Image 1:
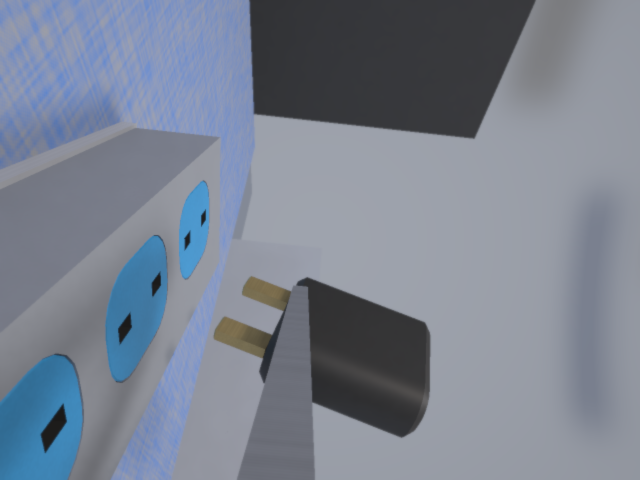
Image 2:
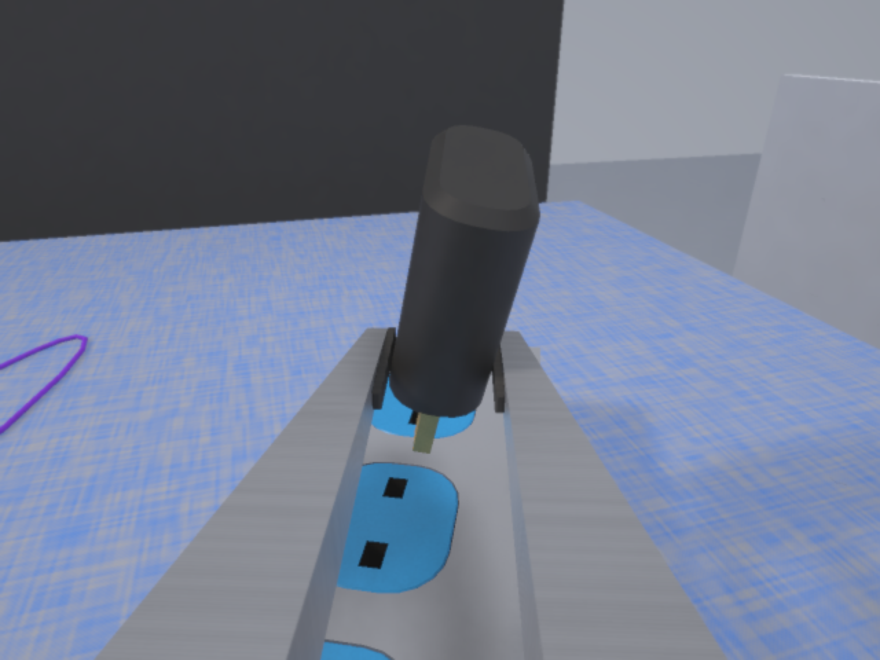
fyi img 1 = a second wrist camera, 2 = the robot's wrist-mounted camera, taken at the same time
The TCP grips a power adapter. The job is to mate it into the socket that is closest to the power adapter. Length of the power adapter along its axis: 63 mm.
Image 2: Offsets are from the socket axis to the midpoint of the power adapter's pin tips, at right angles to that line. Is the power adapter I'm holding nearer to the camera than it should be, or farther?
It's farther than it should be.
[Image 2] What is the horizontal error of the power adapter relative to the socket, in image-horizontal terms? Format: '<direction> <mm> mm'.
right 10 mm
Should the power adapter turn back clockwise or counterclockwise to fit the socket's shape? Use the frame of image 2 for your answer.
clockwise
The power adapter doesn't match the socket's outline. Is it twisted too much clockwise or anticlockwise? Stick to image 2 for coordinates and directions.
anticlockwise
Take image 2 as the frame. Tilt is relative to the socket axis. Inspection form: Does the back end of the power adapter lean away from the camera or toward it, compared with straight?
The back end leans 12° toward the camera.
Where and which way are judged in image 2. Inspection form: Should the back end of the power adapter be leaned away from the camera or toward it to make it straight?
The back end should be leaned 12° away from the camera.
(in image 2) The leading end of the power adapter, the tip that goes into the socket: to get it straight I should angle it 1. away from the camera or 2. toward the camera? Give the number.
2
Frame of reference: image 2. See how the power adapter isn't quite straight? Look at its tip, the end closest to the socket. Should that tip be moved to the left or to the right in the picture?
Right
